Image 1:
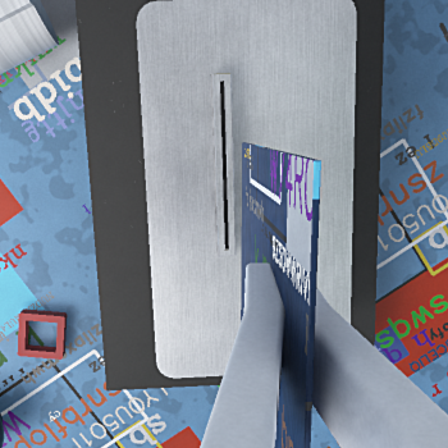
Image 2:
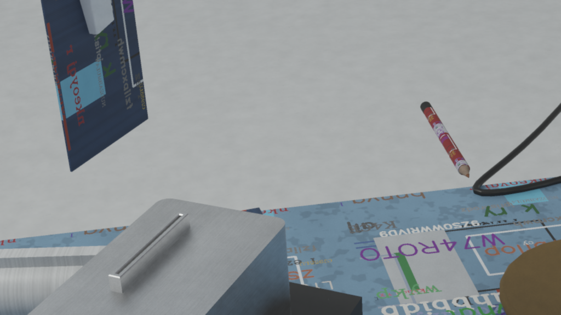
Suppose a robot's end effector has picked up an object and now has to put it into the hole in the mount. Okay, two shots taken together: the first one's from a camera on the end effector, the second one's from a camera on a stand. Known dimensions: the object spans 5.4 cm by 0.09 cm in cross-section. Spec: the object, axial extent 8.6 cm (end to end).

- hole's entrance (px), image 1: (224, 167)
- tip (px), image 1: (243, 251)
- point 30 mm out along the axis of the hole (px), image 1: (232, 174)
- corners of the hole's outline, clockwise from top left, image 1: (220, 84), (224, 84), (228, 246), (225, 246)
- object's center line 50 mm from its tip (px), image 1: (271, 301)
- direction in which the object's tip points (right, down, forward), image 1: [-0.03, -0.26, 0.96]
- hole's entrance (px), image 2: (150, 242)
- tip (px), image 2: (111, 144)
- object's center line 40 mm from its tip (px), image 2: (97, 53)
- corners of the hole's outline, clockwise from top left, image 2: (117, 271), (178, 215), (180, 215), (119, 272)
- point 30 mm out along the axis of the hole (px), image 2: (142, 184)
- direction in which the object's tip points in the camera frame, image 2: [0.06, 0.90, 0.44]
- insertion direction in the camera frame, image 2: [0.06, 0.90, 0.44]
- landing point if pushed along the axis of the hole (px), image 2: (129, 261)
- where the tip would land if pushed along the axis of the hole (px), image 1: (225, 220)

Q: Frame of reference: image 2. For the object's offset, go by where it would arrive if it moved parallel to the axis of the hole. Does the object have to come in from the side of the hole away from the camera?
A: No

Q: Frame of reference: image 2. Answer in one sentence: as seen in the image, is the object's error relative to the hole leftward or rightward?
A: Its error is leftward.

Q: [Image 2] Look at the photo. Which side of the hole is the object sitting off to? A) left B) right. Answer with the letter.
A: A

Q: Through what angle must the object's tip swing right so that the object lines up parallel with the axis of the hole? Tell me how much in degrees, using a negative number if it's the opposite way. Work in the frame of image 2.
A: 0.0

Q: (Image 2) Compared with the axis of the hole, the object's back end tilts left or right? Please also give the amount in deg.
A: 0.0 degrees

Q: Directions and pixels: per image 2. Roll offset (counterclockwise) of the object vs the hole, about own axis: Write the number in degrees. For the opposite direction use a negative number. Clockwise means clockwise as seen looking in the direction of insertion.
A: -1.8

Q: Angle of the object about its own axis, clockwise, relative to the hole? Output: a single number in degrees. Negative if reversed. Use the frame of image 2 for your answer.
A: 1.8

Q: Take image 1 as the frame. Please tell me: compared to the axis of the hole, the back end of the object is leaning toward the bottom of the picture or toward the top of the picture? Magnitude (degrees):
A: 0.0 degrees
